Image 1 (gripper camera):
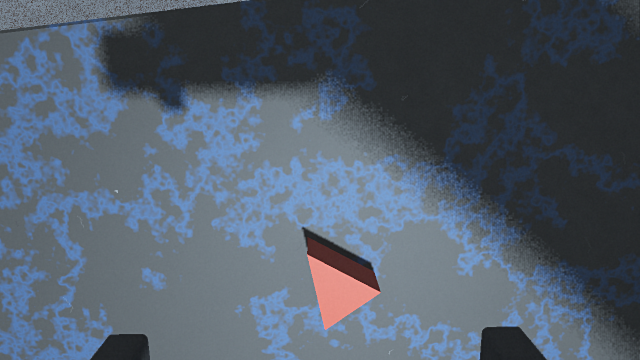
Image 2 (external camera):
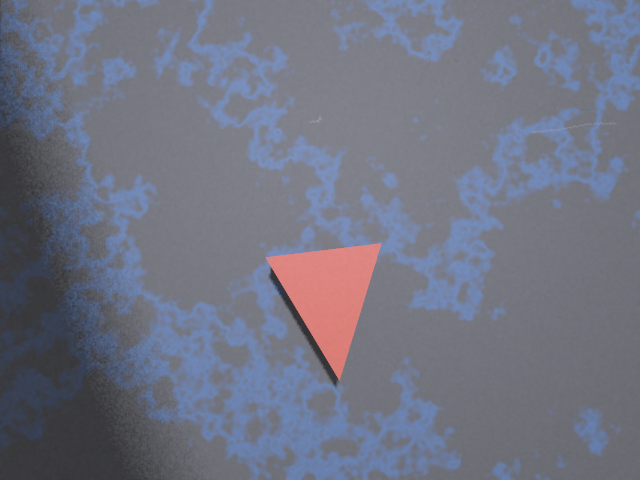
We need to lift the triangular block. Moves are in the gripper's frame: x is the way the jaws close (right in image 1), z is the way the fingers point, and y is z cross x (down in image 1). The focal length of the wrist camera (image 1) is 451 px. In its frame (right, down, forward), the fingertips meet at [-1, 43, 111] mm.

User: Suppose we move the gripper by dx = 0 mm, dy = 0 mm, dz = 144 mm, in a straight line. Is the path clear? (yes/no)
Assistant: yes

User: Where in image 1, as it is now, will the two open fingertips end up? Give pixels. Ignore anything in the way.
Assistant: [240, 199] and [386, 197]

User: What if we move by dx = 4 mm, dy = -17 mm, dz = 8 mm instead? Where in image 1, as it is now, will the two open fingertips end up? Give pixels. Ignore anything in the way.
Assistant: [172, 278] and [489, 272]

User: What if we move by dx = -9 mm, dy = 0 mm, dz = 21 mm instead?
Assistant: [143, 314] and [423, 309]
